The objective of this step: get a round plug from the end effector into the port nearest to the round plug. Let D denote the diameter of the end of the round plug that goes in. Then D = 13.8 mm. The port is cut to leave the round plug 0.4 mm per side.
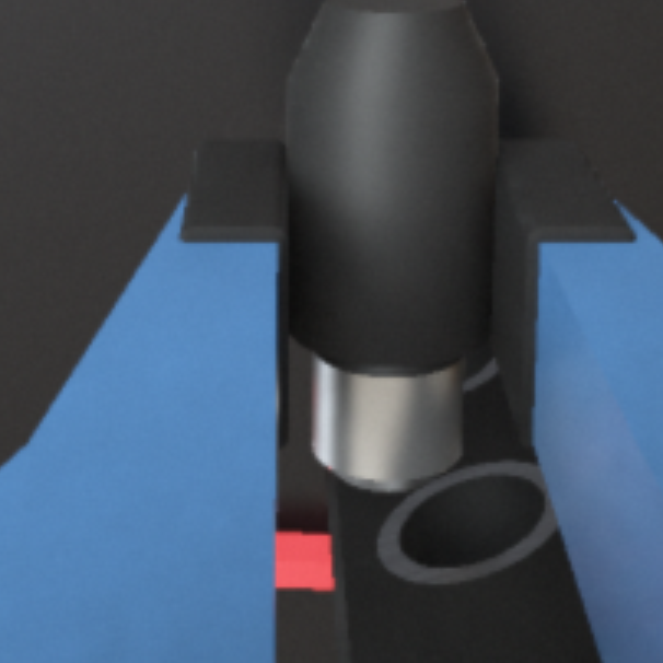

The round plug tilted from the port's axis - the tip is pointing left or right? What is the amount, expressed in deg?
left, 20 deg
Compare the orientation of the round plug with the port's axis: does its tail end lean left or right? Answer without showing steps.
right
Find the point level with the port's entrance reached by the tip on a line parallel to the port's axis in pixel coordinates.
(415, 541)
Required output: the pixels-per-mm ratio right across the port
10.6
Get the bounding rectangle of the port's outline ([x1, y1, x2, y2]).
[398, 475, 545, 568]
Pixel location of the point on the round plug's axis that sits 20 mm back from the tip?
(389, 264)
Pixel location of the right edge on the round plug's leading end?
(437, 465)
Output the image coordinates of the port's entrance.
(471, 520)
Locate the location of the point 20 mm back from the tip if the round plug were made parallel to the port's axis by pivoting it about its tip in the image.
(315, 281)
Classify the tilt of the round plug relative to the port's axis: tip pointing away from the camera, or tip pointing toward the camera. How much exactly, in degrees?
toward, 2 deg
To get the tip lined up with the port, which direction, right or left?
right
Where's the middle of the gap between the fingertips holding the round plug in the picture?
(386, 235)
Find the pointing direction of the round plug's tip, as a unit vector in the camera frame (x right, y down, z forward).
[0.00, 0.97, 0.24]
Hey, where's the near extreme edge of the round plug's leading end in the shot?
(395, 491)
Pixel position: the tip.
(386, 467)
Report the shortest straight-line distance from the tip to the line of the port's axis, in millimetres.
5.7 mm
